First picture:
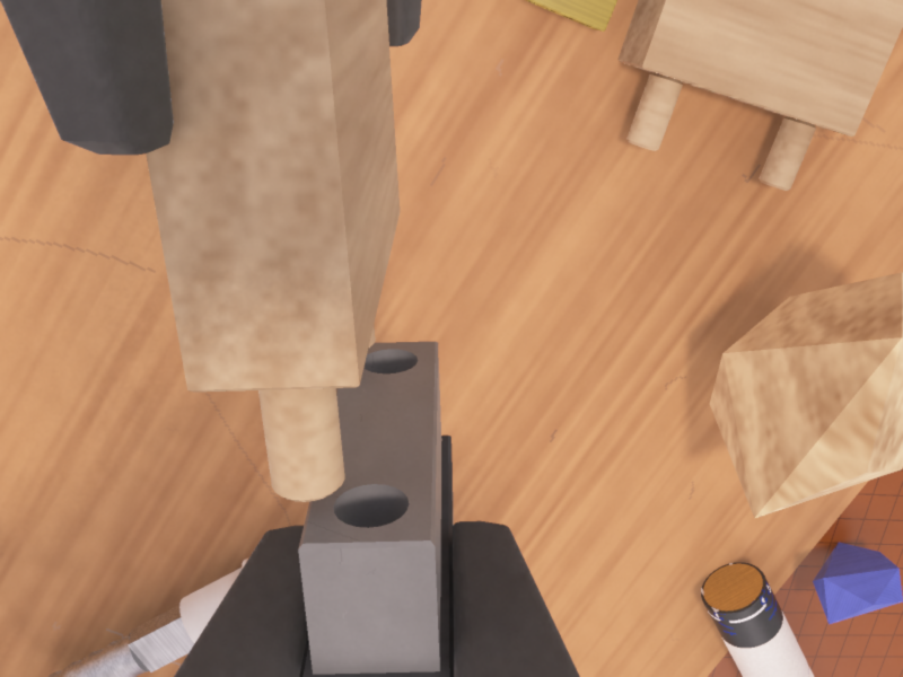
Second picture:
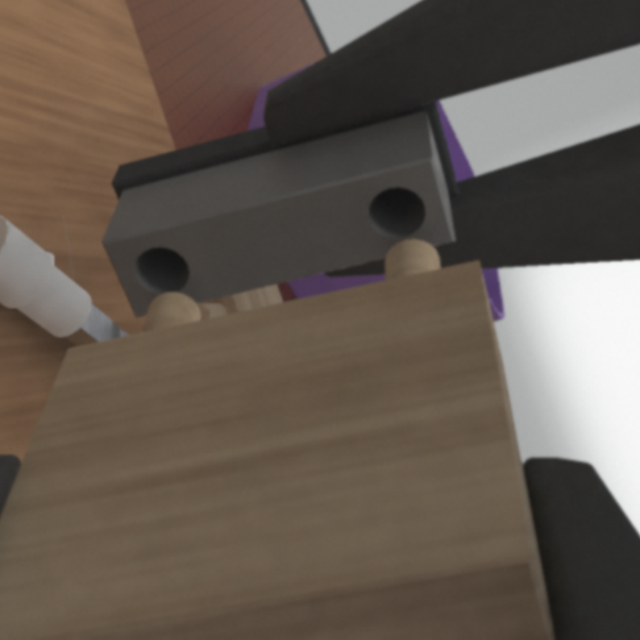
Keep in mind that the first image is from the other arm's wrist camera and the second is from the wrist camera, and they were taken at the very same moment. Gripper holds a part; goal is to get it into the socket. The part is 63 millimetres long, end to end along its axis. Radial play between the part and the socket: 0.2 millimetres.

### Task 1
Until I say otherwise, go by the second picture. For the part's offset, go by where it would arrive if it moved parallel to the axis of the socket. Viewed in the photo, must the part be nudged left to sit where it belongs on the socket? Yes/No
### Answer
Yes
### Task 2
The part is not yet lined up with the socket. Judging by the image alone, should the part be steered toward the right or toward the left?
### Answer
Toward the left
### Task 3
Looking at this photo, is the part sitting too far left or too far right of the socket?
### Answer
It's sitting too far right.
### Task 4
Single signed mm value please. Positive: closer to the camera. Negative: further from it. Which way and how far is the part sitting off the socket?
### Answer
-5.1
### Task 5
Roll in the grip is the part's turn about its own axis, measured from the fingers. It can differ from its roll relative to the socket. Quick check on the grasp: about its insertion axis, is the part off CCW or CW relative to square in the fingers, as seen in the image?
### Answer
CCW
